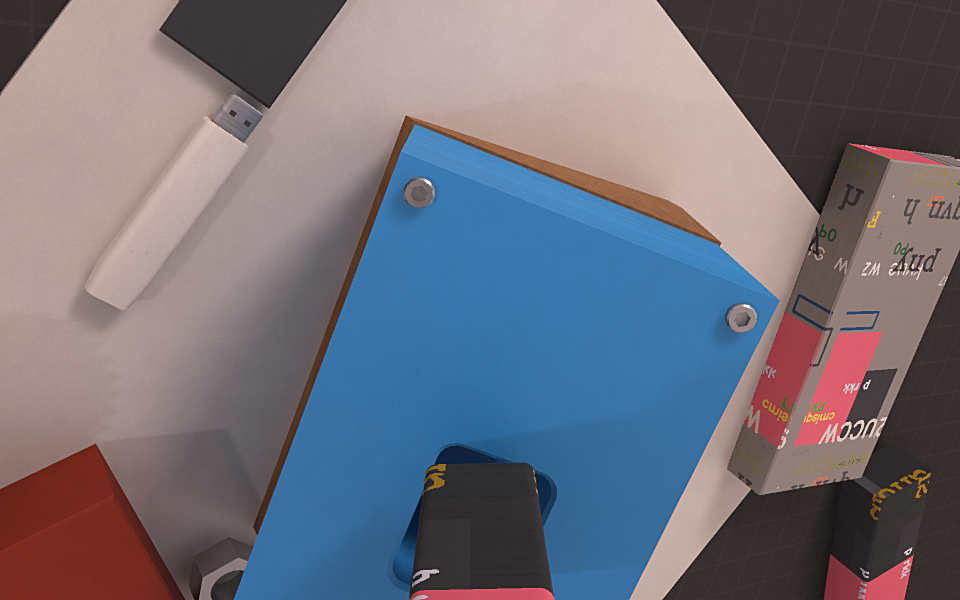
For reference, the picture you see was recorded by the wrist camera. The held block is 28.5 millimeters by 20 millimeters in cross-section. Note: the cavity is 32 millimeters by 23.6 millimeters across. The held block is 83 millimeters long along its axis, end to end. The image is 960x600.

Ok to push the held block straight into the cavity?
Not yet. Tilt the held block's tail end 4° to the far side, pivoting on its leading end. Turn it 23° clockwise, as seen from its tail end. Shift the held block 2 mm left and 5 mm to the far side. Then push it straight in.
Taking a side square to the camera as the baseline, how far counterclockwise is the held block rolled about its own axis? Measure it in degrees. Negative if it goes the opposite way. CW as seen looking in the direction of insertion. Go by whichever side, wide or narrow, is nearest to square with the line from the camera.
0
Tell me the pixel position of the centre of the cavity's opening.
x=471, y=532
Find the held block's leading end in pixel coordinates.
x=481, y=535
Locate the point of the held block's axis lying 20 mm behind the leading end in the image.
x=481, y=590
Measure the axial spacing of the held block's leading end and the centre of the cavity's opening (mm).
9 mm
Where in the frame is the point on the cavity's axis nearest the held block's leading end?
x=471, y=557
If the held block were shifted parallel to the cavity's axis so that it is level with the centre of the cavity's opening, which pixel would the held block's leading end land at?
x=480, y=511
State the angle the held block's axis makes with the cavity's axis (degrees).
4°
